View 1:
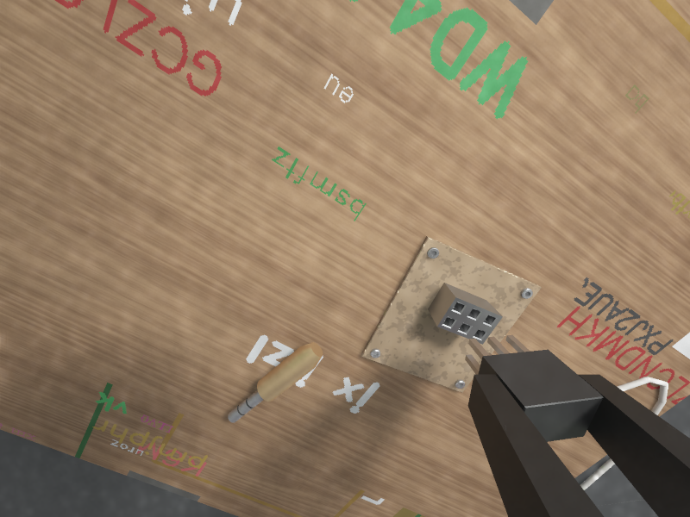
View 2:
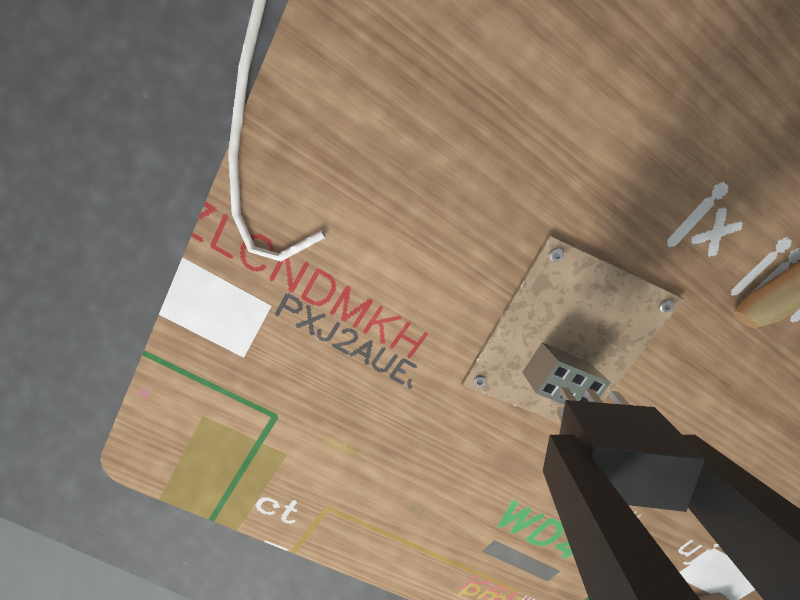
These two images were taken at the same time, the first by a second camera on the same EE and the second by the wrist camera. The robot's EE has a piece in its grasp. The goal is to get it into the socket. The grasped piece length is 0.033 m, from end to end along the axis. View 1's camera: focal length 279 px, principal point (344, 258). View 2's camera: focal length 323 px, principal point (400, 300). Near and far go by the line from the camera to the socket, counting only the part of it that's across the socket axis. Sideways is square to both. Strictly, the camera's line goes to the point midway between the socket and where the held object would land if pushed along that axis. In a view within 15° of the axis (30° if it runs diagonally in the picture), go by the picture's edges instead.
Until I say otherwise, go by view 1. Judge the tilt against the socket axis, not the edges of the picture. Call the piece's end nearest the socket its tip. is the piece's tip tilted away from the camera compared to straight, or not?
no

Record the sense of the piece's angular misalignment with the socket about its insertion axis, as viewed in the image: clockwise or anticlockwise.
anticlockwise

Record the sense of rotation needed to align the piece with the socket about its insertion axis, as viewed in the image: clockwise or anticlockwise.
clockwise

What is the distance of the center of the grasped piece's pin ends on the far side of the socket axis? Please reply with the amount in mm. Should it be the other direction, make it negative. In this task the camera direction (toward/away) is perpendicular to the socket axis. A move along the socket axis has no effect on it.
4

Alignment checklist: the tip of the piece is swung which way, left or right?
left

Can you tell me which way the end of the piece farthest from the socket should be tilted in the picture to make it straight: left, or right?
Left

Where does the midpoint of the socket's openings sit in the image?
(469, 321)

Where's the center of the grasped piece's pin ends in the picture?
(488, 347)

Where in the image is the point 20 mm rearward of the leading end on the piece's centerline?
(524, 387)

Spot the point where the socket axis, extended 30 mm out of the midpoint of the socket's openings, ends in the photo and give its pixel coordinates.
(506, 370)

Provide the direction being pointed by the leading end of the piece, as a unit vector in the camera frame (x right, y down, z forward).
[-0.14, -0.38, 0.91]

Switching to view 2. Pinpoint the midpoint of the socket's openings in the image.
(573, 388)

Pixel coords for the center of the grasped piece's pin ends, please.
(586, 402)

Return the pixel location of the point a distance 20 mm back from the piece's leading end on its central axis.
(615, 443)

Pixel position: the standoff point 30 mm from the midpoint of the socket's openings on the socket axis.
(623, 448)

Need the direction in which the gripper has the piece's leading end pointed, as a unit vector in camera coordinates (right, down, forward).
[0.14, -0.29, 0.95]

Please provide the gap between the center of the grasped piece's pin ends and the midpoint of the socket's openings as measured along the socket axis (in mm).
13

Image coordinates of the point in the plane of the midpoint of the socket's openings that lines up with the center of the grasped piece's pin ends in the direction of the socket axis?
(568, 380)

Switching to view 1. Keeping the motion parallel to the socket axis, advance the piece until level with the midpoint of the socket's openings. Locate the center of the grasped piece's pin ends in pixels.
(474, 328)

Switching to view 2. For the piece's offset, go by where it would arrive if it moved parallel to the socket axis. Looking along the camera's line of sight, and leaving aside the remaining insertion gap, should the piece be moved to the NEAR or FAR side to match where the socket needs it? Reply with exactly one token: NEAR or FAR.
FAR

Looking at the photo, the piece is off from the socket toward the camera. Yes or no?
Yes
